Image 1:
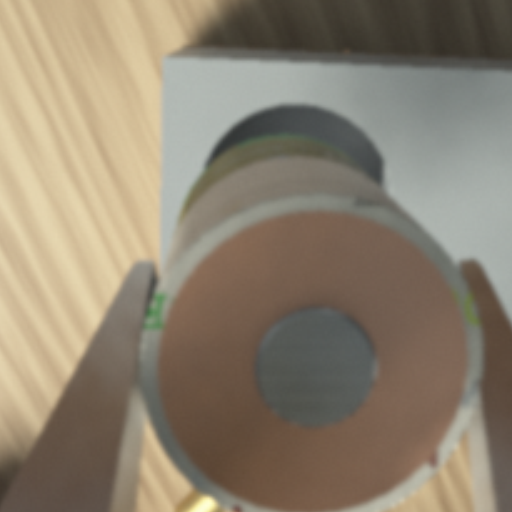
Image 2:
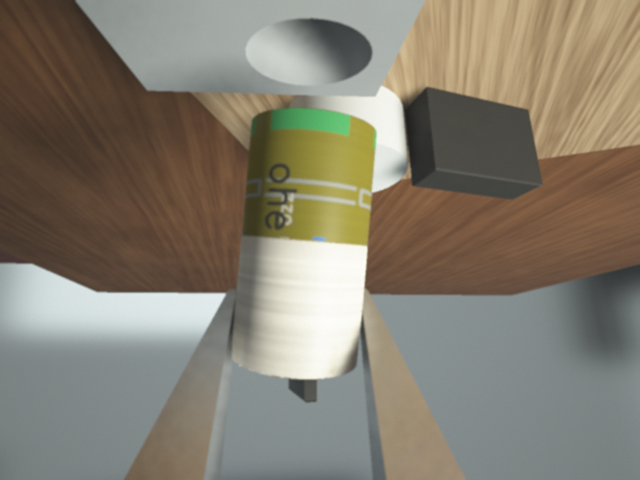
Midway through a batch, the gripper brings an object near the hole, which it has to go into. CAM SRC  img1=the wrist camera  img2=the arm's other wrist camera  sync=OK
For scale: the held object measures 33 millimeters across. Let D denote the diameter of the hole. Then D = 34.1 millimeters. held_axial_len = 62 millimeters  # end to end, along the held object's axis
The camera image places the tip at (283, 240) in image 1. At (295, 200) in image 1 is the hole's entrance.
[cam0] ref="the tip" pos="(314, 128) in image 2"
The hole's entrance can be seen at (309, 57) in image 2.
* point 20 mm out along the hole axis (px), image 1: (292, 228)
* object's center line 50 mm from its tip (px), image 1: (307, 332)
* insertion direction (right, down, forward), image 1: [-0.03, -0.16, 0.99]
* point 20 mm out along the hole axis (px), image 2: (309, 129)
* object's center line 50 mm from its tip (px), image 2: (298, 316)
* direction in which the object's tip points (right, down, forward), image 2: [0.09, -1.00, 0.00]
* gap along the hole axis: 20.4 mm
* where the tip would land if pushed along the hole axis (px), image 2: (314, 53)
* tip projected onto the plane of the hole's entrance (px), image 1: (287, 210)
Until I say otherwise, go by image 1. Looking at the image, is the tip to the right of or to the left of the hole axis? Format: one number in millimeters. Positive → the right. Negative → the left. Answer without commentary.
-1.4
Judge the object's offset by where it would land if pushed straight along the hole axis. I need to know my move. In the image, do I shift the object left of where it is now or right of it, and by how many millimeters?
Right of it, 1.4 mm
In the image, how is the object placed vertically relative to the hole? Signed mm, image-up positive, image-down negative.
-1.8 mm
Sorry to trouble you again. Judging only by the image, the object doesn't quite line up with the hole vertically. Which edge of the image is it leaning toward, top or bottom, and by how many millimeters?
Bottom, 1.8 mm
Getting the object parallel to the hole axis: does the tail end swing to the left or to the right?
left
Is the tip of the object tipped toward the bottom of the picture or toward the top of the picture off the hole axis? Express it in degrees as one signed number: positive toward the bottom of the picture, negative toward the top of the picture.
+3
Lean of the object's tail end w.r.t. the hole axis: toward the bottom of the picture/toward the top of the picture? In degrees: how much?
up, 3°
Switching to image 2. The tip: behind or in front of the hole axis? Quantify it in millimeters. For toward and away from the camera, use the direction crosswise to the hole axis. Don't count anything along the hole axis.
in front, 1.8 mm
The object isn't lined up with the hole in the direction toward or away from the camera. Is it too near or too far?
Too near
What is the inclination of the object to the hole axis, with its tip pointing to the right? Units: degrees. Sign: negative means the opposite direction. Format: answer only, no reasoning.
+5
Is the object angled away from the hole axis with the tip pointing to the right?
yes
